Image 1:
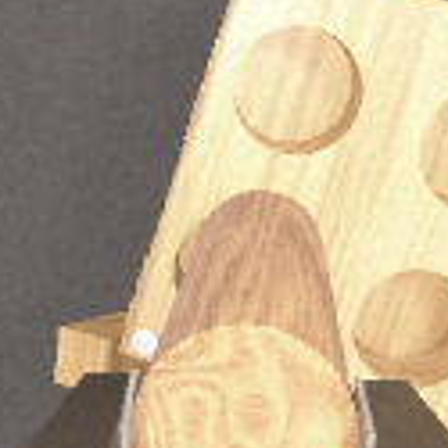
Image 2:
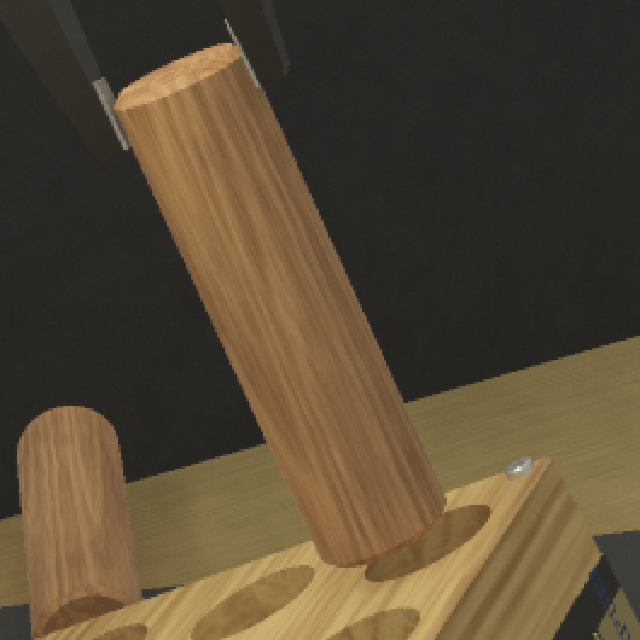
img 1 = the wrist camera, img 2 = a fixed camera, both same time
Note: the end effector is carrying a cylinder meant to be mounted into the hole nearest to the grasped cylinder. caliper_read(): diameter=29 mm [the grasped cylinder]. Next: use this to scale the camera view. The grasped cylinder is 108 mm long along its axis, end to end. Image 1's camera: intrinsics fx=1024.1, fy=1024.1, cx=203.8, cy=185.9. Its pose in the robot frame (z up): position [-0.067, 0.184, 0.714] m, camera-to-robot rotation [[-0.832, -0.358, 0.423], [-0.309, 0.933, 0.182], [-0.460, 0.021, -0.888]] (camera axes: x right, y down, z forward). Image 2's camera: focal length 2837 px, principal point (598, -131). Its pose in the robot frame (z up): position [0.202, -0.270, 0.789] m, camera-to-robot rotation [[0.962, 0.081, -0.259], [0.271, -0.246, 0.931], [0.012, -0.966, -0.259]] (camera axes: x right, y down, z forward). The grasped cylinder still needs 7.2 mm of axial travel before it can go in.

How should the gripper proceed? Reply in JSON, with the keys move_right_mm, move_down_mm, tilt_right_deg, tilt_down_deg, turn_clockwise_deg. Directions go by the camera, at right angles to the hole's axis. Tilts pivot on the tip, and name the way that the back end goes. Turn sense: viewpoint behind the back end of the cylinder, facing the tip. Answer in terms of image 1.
{"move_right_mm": -5.5, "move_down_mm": 7.1, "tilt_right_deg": 3, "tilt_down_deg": 1, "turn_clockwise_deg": 0}

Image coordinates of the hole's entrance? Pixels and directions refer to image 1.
(235, 272)

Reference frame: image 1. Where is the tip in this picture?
(260, 250)

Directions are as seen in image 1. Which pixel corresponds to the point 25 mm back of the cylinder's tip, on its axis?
(257, 277)

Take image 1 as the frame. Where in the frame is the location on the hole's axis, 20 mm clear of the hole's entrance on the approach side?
(236, 296)

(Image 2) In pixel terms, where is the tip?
(387, 535)

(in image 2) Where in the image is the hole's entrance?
(427, 542)

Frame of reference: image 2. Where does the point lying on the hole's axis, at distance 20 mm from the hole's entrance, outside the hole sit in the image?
(385, 460)

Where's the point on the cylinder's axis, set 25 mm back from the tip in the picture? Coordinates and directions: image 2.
(339, 430)

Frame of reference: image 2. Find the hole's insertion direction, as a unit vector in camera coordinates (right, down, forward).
[0.44, 0.89, 0.11]

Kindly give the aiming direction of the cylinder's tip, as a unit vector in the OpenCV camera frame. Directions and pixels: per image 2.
[0.39, 0.91, 0.14]

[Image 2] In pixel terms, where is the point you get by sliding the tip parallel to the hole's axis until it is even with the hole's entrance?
(402, 565)

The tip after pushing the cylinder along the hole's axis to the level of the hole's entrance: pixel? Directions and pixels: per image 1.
(259, 242)
